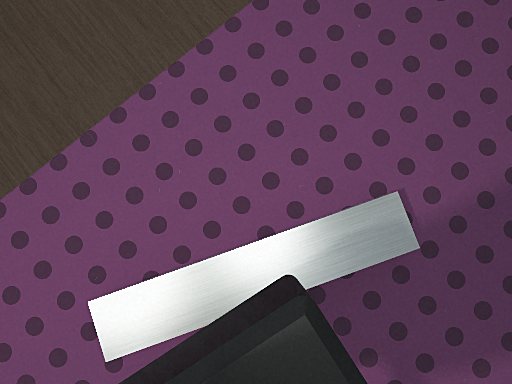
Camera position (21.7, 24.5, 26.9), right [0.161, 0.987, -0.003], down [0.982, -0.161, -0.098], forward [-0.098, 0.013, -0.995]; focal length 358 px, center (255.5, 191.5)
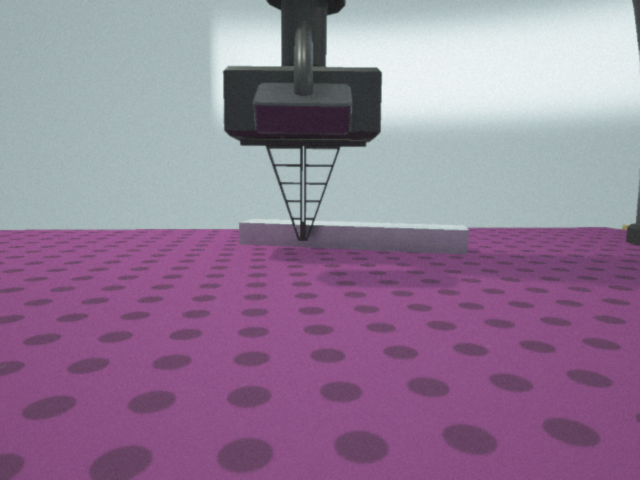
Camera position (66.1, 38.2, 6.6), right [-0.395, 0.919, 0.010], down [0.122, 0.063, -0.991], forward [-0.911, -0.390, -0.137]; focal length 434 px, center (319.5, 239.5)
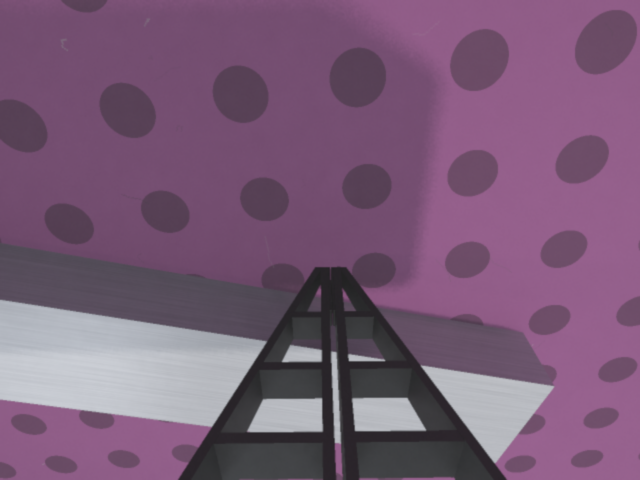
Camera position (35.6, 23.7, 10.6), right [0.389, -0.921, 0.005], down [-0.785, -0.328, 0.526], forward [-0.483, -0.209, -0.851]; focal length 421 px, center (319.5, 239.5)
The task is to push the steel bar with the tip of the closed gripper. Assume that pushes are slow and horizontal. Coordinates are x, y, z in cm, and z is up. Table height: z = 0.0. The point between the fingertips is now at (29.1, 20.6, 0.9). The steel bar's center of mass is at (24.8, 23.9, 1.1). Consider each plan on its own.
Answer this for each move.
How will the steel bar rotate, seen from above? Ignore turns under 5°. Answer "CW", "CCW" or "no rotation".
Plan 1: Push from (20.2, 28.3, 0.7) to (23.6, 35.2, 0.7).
CW
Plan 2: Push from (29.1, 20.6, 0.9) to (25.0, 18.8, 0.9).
CW
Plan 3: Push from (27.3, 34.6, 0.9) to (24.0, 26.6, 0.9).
CCW
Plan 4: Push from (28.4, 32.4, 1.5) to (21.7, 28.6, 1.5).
CCW
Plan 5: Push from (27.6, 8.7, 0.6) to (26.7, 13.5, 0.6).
no rotation
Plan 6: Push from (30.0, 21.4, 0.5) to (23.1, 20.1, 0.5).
CW
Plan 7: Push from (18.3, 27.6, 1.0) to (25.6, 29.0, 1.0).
CW
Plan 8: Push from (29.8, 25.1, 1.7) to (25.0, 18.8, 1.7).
CW
